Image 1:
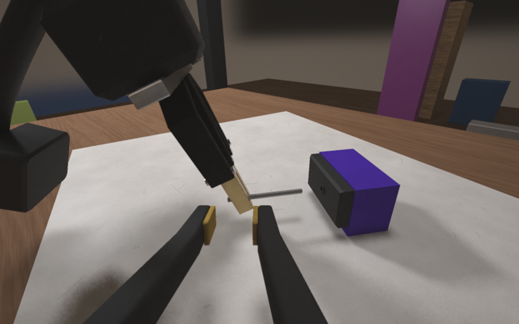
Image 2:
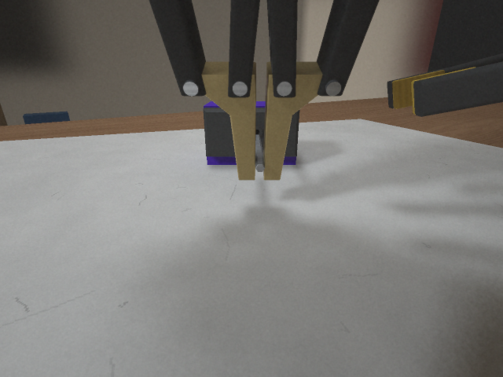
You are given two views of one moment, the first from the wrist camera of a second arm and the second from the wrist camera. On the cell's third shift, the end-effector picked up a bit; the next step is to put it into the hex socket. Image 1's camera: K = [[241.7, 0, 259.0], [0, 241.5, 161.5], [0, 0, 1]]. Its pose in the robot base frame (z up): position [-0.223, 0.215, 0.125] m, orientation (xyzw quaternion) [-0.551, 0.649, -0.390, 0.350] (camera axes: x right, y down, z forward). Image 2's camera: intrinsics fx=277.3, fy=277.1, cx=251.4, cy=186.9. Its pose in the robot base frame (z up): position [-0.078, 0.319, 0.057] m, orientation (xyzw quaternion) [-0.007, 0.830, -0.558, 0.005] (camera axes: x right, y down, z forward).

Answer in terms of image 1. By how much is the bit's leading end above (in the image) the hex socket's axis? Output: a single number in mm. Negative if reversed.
0

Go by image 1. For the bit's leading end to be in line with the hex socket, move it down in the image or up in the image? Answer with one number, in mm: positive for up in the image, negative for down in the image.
0

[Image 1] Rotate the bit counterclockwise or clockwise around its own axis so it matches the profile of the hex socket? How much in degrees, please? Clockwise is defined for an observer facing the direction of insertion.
Can't tell exactly from this view: probably between 9° clockwise and 30° counterclockwise. I'd look again from closer, or from another side.
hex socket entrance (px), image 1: (321, 188)
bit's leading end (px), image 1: (301, 190)
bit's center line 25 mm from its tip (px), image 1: (268, 194)
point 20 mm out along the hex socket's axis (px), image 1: (295, 191)
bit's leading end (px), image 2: (257, 137)
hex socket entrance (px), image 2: (256, 132)
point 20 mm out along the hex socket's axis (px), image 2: (257, 139)
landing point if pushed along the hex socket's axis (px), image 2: (256, 132)
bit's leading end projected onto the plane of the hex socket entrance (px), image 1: (321, 188)
